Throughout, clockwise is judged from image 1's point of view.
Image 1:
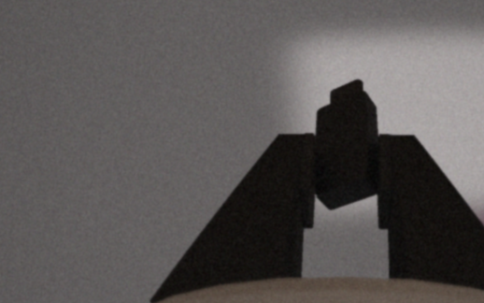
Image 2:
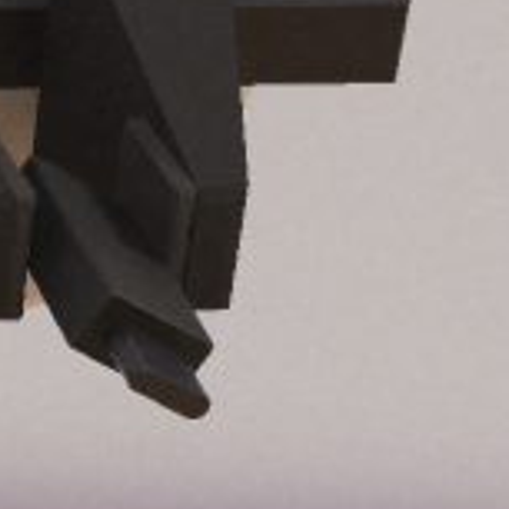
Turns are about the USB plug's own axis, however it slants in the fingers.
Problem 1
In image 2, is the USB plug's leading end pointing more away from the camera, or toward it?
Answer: Toward
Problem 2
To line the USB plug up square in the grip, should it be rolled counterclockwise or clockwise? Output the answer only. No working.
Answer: Clockwise
